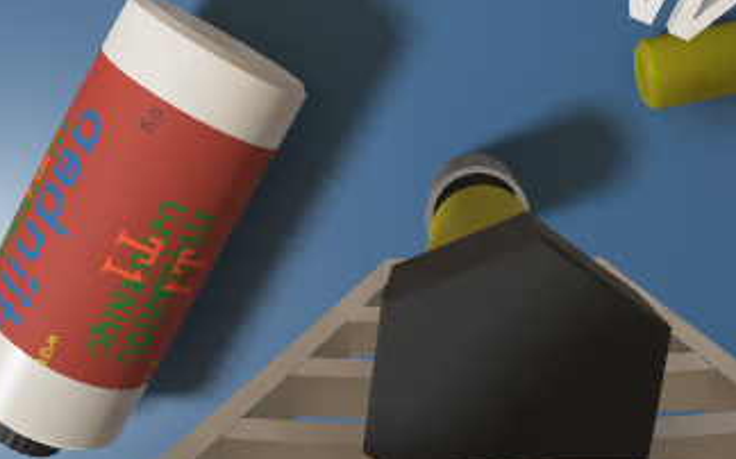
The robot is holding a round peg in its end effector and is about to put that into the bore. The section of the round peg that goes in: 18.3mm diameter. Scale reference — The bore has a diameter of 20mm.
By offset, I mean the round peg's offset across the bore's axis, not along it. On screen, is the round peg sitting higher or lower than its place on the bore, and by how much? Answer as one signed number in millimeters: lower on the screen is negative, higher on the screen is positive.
+2.6 mm
